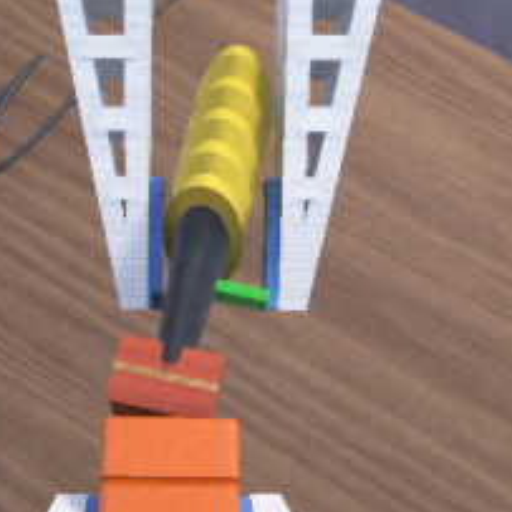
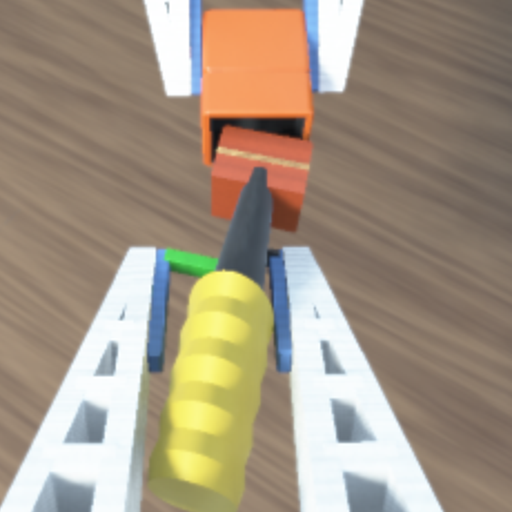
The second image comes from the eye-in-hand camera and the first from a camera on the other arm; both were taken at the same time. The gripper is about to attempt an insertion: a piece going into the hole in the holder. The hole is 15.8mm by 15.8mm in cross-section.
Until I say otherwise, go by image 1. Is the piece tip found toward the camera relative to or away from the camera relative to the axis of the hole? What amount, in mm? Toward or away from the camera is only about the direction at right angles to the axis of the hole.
Away, 1.8 mm
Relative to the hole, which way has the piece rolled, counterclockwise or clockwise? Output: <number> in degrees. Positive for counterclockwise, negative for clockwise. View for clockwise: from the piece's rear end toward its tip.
0
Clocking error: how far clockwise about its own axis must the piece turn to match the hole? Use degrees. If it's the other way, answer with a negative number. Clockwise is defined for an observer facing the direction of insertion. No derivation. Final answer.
0
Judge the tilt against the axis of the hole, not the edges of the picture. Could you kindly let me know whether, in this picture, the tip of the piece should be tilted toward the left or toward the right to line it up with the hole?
The tip should be tilted toward the right.
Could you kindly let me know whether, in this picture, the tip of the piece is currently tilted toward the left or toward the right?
The tip is tilted toward the left.
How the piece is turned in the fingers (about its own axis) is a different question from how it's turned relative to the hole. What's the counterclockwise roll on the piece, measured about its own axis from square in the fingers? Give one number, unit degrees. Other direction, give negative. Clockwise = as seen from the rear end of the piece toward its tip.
0
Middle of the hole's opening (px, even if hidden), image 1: (170, 430)
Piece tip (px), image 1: (158, 421)
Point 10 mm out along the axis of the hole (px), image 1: (171, 367)
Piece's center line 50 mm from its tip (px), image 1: (227, 142)
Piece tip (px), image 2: (266, 154)
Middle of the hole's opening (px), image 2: (256, 141)
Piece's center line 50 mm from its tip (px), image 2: (202, 453)
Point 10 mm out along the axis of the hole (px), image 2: (257, 191)
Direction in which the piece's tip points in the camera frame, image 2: [0.22, -0.80, 0.56]
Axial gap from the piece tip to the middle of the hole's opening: 1.8 mm
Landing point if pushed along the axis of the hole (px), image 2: (265, 146)
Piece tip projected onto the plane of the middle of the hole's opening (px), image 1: (158, 432)
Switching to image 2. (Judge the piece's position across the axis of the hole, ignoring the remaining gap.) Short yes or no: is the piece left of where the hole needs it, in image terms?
No
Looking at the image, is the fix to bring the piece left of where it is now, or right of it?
The fix is to bring it left.
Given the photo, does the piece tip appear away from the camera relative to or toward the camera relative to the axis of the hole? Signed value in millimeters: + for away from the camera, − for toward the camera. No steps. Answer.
1.9
